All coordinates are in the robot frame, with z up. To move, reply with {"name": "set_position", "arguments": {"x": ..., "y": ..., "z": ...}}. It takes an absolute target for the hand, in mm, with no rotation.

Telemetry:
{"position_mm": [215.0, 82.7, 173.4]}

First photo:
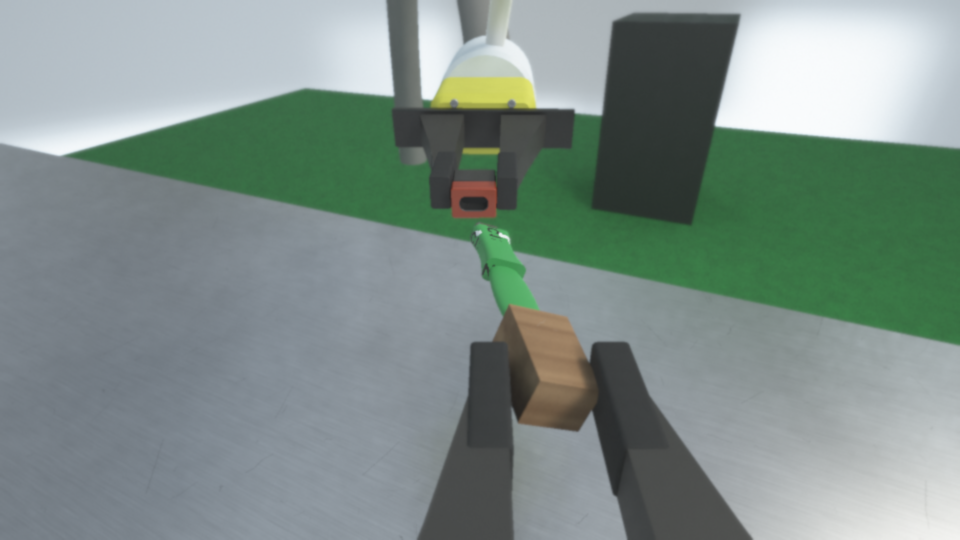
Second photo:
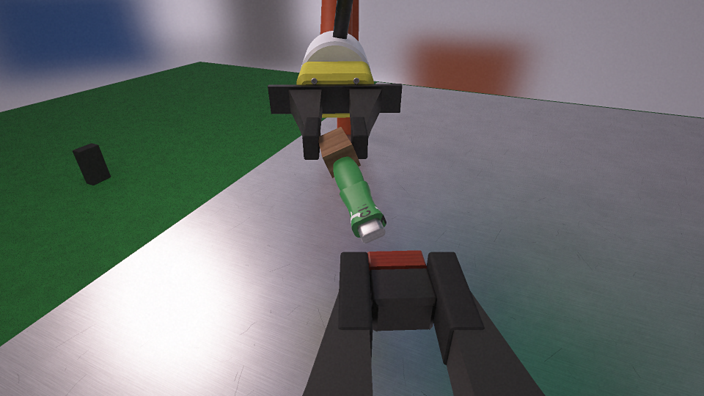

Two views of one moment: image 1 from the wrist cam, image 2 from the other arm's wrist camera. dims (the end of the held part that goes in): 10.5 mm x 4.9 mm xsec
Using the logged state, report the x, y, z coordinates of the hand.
[215.0, 82.7, 173.4]
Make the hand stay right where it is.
{"name": "set_position", "arguments": {"x": 215.0, "y": 82.7, "z": 173.4}}
